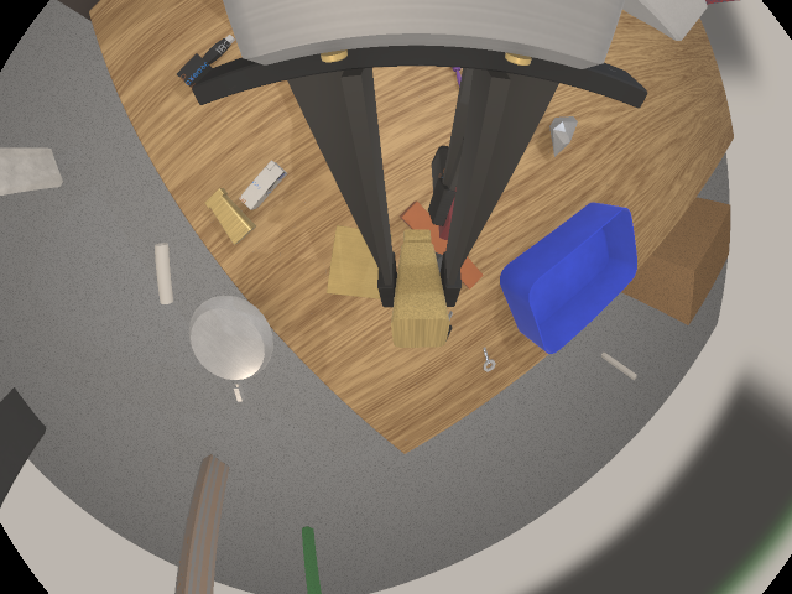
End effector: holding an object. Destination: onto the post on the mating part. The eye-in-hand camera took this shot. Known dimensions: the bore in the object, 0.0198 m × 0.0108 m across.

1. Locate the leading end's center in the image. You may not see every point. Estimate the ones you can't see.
(416,244)
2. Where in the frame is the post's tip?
(451,233)
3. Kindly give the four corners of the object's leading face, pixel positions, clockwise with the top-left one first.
(403,229), (430,229), (428,258), (404,258)
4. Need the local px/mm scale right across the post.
1.6
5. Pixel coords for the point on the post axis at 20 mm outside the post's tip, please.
(454,261)
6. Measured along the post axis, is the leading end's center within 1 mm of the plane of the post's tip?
No
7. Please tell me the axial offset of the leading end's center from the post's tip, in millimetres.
7.5 mm
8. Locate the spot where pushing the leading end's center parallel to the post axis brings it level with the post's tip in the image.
(416,234)
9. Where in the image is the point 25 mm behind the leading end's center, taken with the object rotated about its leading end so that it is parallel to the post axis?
(417,281)
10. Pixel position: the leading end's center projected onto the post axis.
(452,243)
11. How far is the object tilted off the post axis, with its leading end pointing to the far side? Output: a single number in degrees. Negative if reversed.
12
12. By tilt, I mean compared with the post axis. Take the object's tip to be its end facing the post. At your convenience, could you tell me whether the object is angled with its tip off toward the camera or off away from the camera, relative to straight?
Away
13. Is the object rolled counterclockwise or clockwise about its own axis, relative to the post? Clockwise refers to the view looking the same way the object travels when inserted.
Counterclockwise
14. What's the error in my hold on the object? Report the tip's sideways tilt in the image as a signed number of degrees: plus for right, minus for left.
-2°
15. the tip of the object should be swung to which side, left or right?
right
